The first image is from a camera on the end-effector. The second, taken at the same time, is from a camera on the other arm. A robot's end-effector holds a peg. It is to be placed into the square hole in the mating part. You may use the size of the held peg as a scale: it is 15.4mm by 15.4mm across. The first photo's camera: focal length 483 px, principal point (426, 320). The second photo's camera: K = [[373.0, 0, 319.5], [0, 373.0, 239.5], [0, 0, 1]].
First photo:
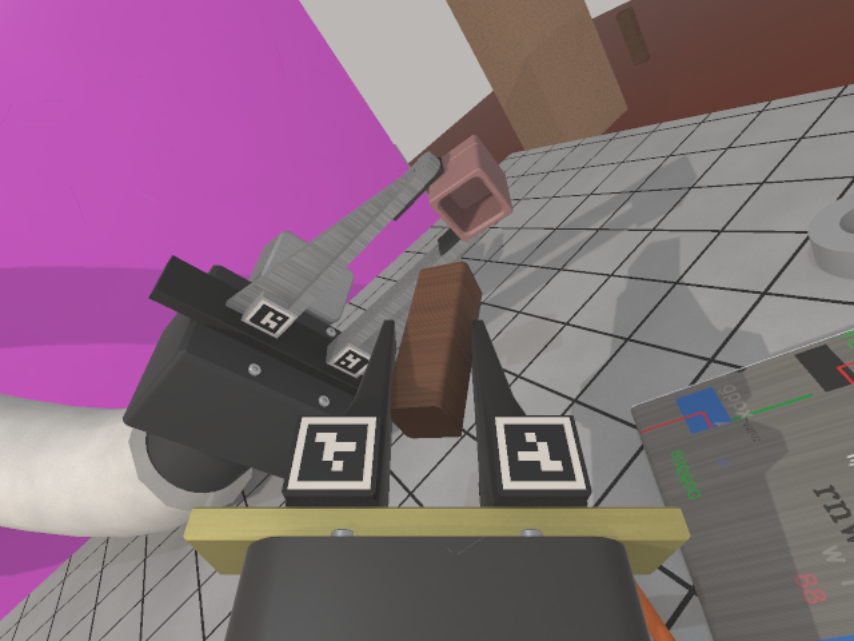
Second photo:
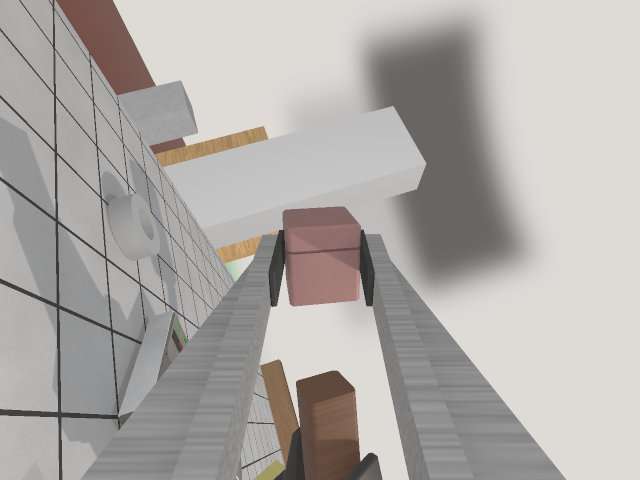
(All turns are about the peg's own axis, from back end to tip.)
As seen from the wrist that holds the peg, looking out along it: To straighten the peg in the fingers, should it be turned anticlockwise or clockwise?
clockwise
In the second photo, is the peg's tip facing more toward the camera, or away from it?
toward
